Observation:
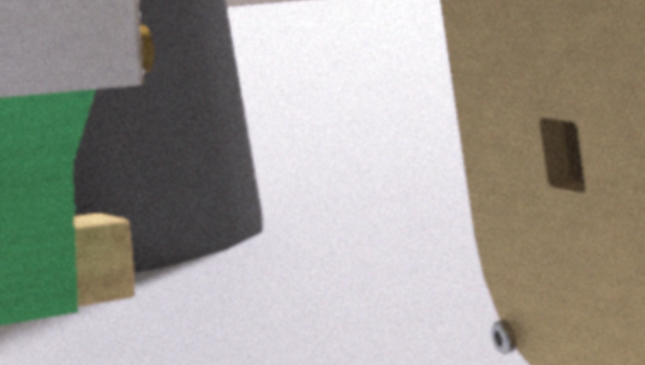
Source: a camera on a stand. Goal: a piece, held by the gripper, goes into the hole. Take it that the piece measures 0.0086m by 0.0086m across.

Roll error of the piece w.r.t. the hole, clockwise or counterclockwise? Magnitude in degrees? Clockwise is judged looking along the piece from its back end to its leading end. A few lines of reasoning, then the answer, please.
Across its leading end, its midline runs from (113, 216) to (120, 294)
Matched to the hole, that would run from (113, 216) to (119, 294)
So it's rolled about 1° counterclockwise
Answer: counterclockwise, 1°

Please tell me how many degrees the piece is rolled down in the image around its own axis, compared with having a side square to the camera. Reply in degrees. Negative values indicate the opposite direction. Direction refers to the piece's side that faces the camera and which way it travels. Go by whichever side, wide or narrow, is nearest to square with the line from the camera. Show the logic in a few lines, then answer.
Across its leading end, its midline runs from (113, 216) to (120, 294)
Square to the camera, that would run from (110, 216) to (122, 294)
So it's rolled about 9° down in the image
Answer: 9

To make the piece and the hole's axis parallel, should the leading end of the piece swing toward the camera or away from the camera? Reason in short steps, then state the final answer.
Leading end at (116, 255)
10 mm back along its center line: (27, 268)
If it were straight, that would be at (25, 277)
The difference has a component of 2.6 px toward the camera
At about 2.19 px/mm, that's 2.6 / 2.19 = 1.2 mm
Its back end leans asin(1.2 / 10) = 7° that way, so its leading end points away from the camera
Answer: toward

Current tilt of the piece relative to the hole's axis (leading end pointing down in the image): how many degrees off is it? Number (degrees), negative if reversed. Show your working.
Leading end at (116, 255)
10 mm back along its center line: (27, 268)
If it were straight, that would be at (25, 277)
The difference has a component of 8.4 px up in the image
At about 9.48 px/mm, that's 8.4 / 9.48 = 0.9 mm
Its back end leans asin(0.9 / 10) = 5° that way, so its leading end points down in the image
Answer: 5

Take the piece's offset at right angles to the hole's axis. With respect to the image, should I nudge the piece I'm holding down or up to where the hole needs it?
down

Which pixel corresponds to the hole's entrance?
(562, 155)

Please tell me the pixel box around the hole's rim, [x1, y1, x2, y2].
[538, 117, 586, 194]

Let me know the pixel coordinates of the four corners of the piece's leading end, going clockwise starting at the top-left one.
(97, 213), (129, 219), (136, 298), (104, 289)

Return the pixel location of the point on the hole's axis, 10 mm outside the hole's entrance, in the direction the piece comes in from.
(493, 172)

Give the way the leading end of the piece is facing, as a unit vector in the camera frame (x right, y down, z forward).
[0.80, -0.12, 0.59]

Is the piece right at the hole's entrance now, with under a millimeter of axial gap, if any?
no

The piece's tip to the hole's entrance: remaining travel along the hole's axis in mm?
57.4 mm

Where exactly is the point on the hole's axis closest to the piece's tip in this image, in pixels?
(118, 265)

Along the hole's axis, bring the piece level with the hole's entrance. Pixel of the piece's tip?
(561, 146)

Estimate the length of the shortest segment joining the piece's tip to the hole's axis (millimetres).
1.1 mm
